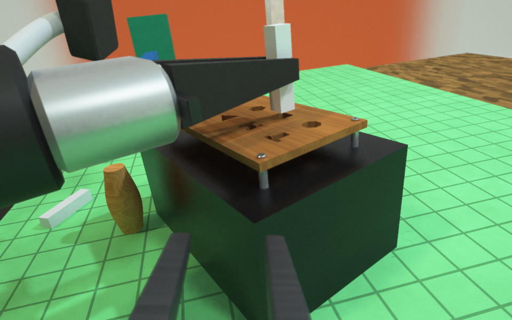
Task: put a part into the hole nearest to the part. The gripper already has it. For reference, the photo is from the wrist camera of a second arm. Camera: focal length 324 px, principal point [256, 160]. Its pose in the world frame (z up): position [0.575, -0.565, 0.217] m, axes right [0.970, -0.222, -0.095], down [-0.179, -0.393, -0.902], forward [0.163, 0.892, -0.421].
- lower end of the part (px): [282, 109]
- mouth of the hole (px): [281, 115]
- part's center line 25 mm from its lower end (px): [280, 74]
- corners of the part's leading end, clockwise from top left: [270, 110], [284, 106], [294, 109], [281, 113]
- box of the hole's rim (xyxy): [269, 112, 293, 119]
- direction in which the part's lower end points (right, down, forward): [0.10, 0.90, 0.43]
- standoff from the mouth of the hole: 6.1 mm
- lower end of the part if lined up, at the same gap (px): [281, 107]
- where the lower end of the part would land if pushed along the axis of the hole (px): [283, 117]

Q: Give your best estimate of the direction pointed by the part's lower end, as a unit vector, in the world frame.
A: [0.01, 0.00, -1.00]

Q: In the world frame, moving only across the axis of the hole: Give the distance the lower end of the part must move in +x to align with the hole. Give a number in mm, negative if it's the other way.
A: 0.6

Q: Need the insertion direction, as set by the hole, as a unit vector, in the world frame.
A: [0.00, 0.00, -1.00]

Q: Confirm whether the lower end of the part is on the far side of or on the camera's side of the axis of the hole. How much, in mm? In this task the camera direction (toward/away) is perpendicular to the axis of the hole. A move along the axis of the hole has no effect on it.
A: Can't tell exactly from this view: somewhere between 13.0 mm to the camera's side and 3.0 mm to the camera's side. I'd look again from closer, or from another side.

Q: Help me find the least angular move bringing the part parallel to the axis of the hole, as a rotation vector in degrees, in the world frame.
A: [0, 0, 0]
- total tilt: 0.5°
